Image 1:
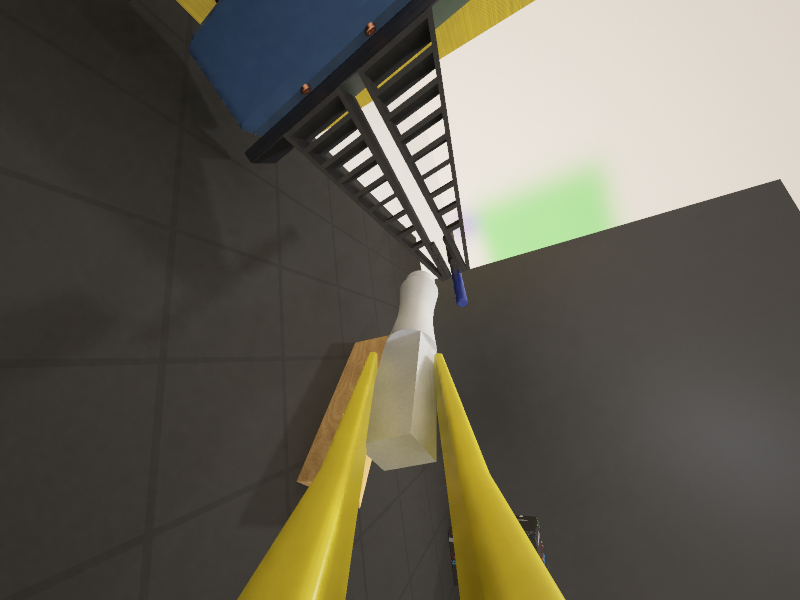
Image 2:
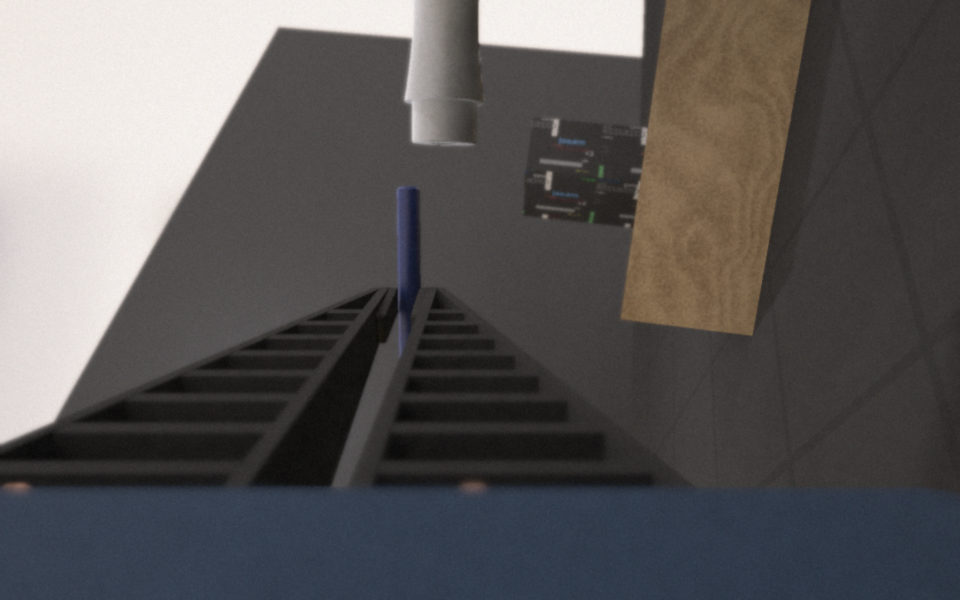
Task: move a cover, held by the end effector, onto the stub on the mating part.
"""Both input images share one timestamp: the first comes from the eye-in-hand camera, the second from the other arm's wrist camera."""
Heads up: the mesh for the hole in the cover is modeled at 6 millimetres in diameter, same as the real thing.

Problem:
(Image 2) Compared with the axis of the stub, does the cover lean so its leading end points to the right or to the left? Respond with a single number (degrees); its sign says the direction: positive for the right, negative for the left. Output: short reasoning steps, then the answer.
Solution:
Leading end at [444, 143]
20 mm back along its center line: [445, 41]
If it were straight, that would be at [443, 43]
The difference has a component of 1.7 px to the right
At about 4.97 px/mm, that's 1.7 / 4.97 = 0.3 mm
Its back end leans asin(0.3 / 20) = 1° that way, so its leading end points to the left
Final answer: -1

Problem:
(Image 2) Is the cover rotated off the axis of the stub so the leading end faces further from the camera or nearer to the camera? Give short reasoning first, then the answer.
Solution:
Leading end at [444, 143]
20 mm back along its center line: [445, 41]
If it were straight, that would be at [443, 43]
The difference has a component of 2.7 px nearer to the camera
At about 1.51 px/mm, that's 2.7 / 1.51 = 1.8 mm
Its back end leans asin(1.8 / 20) = 5° that way, so its leading end points further from the camera
Final answer: Further

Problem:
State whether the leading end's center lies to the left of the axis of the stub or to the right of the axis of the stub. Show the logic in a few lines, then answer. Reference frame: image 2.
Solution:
Leading end at [444, 143], stub at [408, 187]
Gap along the axis ≈ 7.0 mm
Pushed straight on, it lands at [444, 178]
Its miss has a component of 35.8 px to the right
Scale that way ≈ 4.42 px/mm
Offset = 35.8 / 4.42 = 8.1 mm
Final answer: Right

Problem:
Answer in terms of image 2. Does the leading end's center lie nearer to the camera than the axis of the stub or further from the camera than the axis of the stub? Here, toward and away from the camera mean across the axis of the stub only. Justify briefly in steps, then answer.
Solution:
Image 2: leading end at [444, 143], stub at [408, 187]
Image 1: leading end at [420, 283], stub at [462, 303]
Let g be the gap along the axis, d the offset away from image 2's camera, and s the offset to the right in image 2
s ≈ 8.1 mm
In image 2 it looks 8.8 mm out along the axis: 1.0 g - 0.07 d = 8.8
In image 1 it looks -12.4 mm out along the axis: 0.61 g + 0.74 d + 0.28 s = -12.4
Solving: g = 7.0 mm, d = -25.6 mm
Final answer: Nearer

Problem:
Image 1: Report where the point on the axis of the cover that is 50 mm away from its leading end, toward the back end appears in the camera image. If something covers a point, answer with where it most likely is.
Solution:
[408, 364]

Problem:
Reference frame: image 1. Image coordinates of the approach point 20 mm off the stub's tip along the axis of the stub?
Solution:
[467, 330]

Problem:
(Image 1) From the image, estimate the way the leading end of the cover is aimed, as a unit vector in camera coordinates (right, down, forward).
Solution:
[0.13, -0.54, 0.83]

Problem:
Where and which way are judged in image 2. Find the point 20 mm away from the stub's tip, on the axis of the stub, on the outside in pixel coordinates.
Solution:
[407, 103]

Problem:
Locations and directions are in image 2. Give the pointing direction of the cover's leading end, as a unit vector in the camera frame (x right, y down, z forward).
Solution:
[-0.02, 0.98, 0.19]

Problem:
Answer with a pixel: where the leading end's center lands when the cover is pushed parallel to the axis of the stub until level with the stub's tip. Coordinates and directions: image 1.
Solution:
[420, 275]

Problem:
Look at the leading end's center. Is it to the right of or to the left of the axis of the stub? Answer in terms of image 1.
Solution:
Left

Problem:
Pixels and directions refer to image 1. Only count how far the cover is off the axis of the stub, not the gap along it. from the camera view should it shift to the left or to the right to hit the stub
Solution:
to the right
